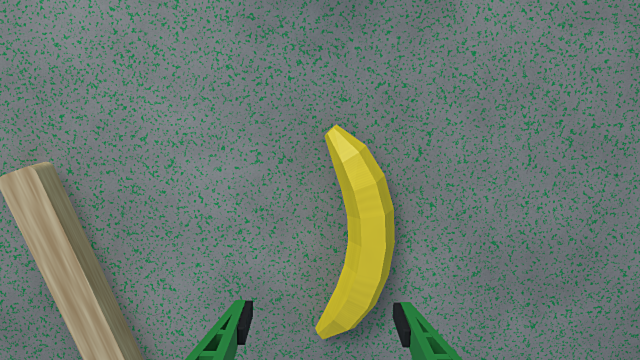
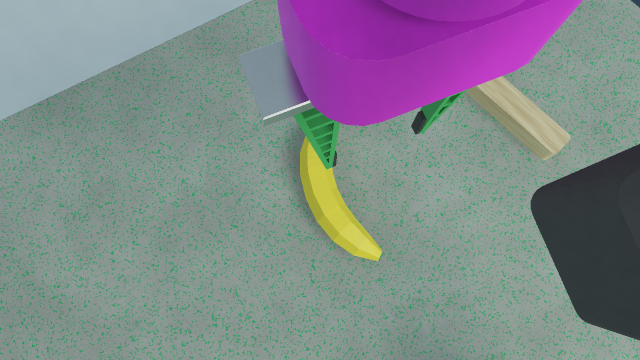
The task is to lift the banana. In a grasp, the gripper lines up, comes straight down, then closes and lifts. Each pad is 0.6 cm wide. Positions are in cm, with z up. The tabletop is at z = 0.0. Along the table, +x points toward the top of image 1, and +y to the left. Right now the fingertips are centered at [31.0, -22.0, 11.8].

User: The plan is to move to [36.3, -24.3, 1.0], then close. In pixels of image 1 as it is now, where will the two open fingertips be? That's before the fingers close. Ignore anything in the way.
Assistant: [319, 129] and [408, 130]

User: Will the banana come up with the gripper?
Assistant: No.

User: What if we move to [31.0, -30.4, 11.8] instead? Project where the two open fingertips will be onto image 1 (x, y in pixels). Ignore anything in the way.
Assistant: [496, 307] and [634, 309]

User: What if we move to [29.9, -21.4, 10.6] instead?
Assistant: [243, 323] and [372, 325]
